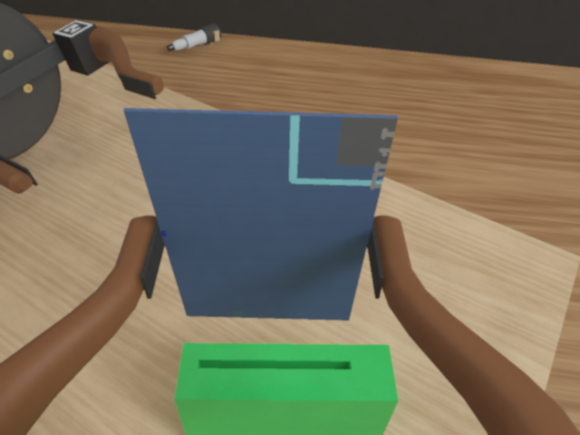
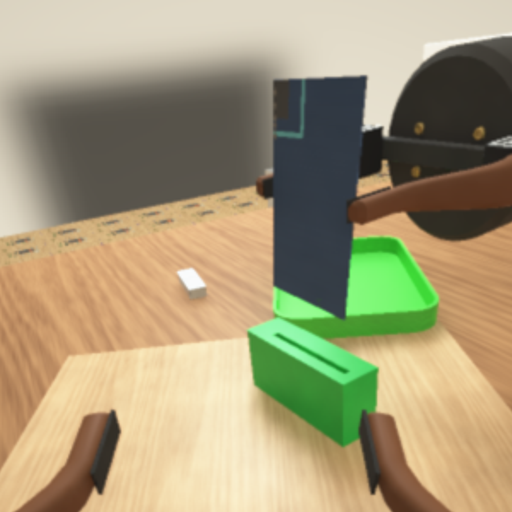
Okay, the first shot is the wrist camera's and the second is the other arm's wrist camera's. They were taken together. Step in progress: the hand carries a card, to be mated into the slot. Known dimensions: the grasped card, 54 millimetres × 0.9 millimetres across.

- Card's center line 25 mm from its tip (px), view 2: (308, 247)
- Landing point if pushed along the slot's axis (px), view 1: (267, 358)

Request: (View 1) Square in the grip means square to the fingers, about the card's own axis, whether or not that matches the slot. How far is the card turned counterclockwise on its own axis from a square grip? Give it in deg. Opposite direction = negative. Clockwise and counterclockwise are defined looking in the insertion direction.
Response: -1
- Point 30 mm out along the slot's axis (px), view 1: (275, 319)
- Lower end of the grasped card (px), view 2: (306, 302)

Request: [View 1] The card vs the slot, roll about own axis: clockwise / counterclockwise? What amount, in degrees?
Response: Clockwise, 2°

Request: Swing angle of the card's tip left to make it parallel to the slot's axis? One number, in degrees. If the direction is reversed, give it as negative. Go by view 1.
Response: +1

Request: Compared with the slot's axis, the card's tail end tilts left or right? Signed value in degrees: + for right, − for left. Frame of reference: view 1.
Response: -1
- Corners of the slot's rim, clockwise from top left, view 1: (198, 359), (349, 360), (350, 368), (197, 367)

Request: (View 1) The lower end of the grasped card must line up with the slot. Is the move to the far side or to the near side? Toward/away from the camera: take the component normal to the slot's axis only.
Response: Near side

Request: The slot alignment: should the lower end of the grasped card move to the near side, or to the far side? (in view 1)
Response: Near side
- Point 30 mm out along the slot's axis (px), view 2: (306, 295)
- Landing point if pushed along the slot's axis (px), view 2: (308, 354)

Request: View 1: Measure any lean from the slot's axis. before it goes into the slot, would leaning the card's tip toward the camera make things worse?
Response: no

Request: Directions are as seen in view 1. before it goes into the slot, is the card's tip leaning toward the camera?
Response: no
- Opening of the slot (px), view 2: (308, 351)
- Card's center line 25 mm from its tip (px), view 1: (266, 277)
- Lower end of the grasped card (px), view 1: (268, 317)
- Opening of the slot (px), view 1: (274, 364)

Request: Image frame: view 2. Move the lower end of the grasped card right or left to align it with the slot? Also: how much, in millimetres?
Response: Right, 0.1 mm
